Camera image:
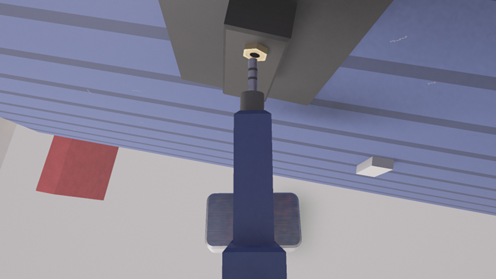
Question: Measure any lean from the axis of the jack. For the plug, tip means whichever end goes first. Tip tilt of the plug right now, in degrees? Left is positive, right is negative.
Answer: +10°
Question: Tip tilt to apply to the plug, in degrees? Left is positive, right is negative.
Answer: -10°
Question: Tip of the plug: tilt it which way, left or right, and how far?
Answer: 10° to the right
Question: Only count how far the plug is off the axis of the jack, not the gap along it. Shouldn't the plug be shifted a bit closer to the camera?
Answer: No
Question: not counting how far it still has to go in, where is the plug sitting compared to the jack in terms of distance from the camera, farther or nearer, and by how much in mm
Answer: nearer, 5 mm
